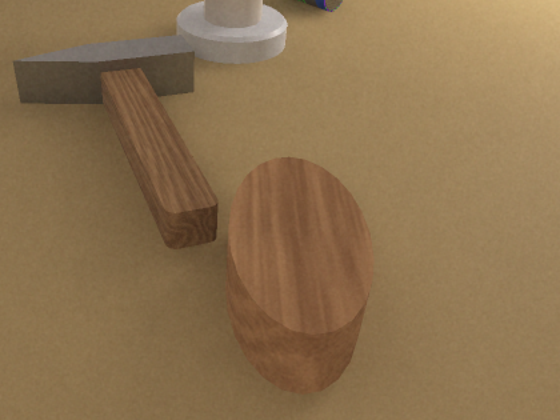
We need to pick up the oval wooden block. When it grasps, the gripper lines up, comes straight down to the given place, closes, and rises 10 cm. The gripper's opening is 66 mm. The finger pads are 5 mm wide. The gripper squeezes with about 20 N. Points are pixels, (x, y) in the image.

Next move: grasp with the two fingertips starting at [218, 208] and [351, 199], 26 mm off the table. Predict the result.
It's held firmly, and lifts cleanly.
